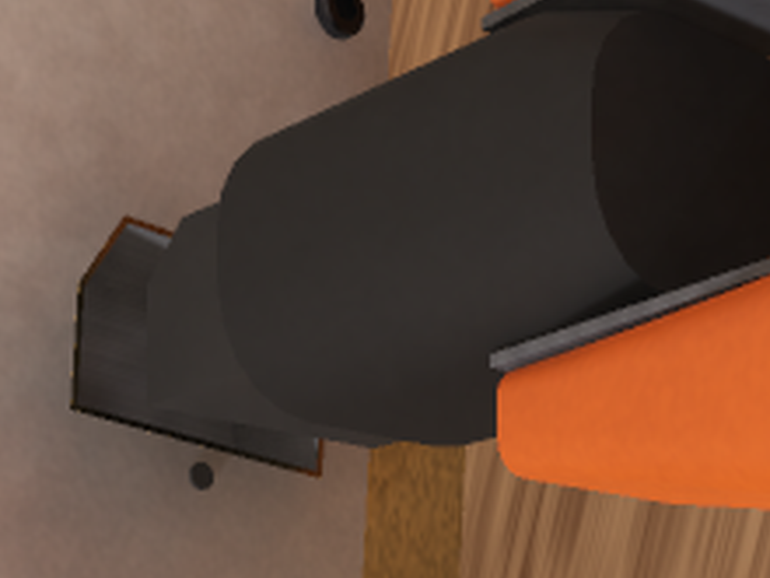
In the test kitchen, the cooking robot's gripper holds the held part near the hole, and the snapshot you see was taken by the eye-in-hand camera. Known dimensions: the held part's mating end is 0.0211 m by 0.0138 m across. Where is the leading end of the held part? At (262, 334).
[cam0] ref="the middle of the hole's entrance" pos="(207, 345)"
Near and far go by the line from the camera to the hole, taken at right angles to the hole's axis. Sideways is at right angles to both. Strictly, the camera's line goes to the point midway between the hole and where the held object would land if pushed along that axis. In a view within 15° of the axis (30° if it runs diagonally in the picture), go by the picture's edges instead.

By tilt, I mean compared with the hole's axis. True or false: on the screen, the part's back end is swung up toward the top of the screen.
False
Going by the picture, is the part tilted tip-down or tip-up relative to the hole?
tip-up
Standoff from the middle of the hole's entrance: 3.9 mm
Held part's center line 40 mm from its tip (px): (689, 186)
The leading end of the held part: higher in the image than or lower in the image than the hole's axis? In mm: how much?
Lower, 0.7 mm
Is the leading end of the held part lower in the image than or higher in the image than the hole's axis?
Lower
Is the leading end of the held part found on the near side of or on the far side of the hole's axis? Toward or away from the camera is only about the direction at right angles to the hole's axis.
Far side
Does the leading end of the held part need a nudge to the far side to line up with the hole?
No
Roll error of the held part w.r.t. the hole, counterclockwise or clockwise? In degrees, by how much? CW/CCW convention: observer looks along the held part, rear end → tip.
Counterclockwise, 5.4°
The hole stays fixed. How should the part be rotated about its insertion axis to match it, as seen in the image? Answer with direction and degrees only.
clockwise 5.4 degrees
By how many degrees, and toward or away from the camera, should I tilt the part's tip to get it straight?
1.7 degrees, away from the camera.
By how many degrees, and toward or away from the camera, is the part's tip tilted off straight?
1.7 degrees, toward the camera.
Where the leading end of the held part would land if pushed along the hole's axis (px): (230, 347)
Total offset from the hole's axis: 2.2 mm
